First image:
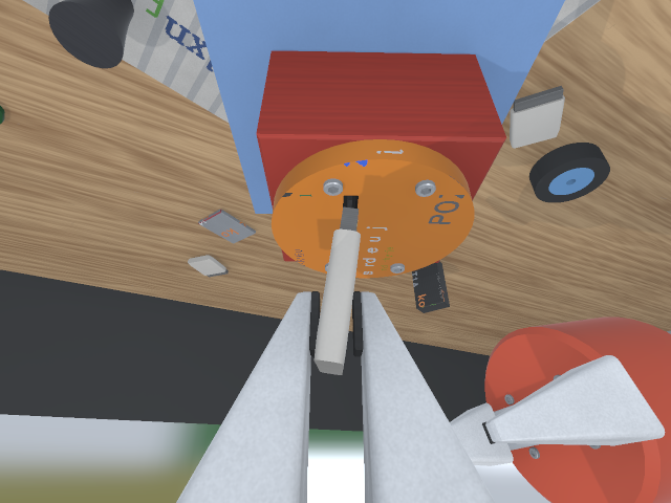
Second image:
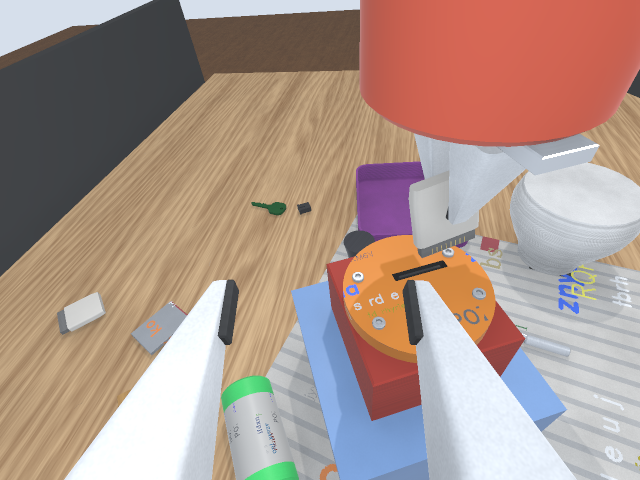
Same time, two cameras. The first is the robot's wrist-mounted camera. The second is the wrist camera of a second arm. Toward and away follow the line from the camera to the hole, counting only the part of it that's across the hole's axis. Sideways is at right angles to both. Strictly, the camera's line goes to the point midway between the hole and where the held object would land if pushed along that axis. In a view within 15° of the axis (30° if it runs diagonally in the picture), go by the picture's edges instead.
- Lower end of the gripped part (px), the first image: (349, 232)
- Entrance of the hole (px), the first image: (348, 222)
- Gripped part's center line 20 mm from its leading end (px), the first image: (340, 293)
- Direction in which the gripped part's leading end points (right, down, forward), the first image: [0.14, -0.90, 0.41]
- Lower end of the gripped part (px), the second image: (446, 246)
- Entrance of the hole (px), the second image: (419, 270)
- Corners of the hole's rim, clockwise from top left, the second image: (391, 274), (443, 260), (447, 266), (395, 281)
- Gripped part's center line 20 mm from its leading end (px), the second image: (445, 214)
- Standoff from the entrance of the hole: 1.35 cm
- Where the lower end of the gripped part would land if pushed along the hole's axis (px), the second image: (442, 263)
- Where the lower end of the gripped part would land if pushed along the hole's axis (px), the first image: (348, 198)
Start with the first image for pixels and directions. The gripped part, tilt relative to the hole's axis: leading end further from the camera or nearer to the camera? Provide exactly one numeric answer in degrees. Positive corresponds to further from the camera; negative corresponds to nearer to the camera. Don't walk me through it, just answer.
-7
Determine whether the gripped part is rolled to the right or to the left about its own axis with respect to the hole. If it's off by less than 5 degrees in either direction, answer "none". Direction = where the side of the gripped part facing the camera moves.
none
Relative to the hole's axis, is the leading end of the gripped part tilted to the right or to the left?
Right
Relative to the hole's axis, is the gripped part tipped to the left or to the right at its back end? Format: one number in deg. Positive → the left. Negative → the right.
+8
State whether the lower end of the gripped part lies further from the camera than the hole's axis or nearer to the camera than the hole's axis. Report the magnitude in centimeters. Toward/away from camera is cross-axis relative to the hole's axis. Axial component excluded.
1.33 cm nearer
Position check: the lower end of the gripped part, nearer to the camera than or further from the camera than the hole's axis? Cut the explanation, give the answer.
Nearer
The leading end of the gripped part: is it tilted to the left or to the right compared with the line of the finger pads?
Right
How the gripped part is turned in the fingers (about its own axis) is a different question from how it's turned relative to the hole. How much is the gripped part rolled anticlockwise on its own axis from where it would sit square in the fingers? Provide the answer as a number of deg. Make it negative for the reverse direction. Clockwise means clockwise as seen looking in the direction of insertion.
+1
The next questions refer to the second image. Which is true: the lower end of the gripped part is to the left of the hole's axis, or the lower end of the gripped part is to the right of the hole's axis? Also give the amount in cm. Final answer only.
1.03 cm right
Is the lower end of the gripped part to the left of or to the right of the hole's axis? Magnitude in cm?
1.03 cm right
